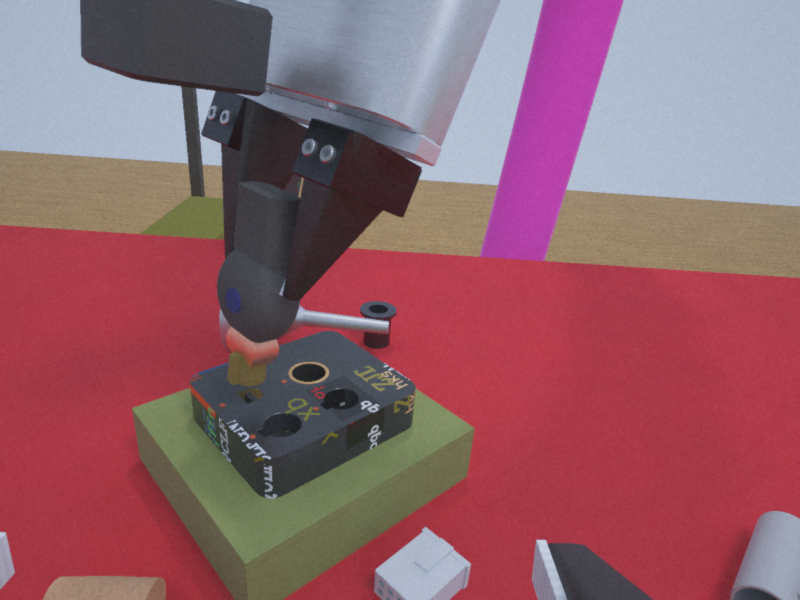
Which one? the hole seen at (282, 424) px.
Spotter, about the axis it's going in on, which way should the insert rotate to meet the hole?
Clockwise
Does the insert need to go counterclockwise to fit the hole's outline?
No
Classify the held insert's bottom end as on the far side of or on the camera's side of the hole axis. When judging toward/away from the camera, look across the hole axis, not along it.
far side
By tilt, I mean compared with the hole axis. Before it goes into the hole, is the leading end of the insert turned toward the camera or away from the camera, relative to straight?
toward
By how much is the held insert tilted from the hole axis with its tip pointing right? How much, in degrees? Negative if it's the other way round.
-8
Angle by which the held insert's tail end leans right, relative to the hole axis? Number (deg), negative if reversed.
8
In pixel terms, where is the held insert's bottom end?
[248, 377]
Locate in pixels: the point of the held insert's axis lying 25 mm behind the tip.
[255, 317]
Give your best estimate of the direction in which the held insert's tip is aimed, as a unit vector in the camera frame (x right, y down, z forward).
[-0.20, 0.91, 0.36]
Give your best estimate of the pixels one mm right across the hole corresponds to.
2.8
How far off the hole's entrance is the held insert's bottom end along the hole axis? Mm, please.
11 mm
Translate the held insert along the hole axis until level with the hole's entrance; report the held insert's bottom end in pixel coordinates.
[250, 403]
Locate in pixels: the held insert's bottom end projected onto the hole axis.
[281, 398]
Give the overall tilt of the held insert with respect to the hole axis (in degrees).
8
